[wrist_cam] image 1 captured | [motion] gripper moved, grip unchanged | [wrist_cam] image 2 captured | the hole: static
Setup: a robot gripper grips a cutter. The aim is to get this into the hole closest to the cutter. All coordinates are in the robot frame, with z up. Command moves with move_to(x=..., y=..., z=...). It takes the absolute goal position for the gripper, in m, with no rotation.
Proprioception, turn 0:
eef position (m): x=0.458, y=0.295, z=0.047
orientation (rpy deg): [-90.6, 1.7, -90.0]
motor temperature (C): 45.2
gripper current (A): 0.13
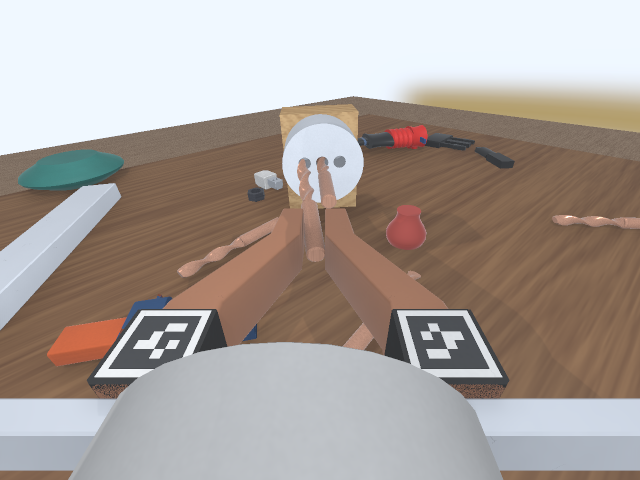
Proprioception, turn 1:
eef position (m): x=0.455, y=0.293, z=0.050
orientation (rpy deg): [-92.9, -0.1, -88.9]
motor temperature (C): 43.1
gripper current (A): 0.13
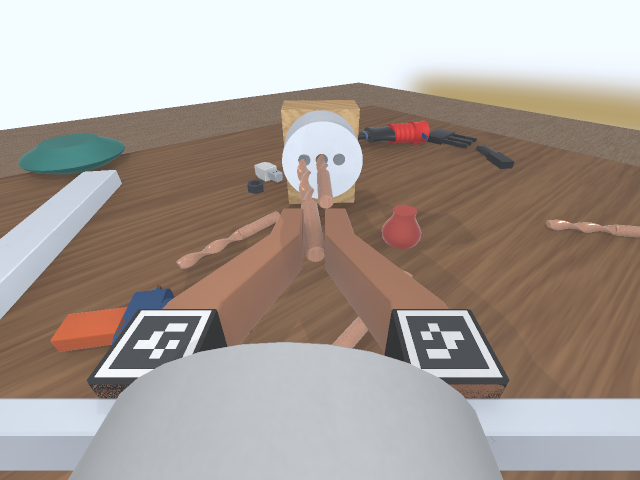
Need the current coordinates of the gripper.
x=0.455, y=0.293, z=0.050

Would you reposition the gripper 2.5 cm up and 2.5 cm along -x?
move_to(x=0.430, y=0.293, z=0.075)

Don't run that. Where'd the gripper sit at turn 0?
x=0.458, y=0.295, z=0.047
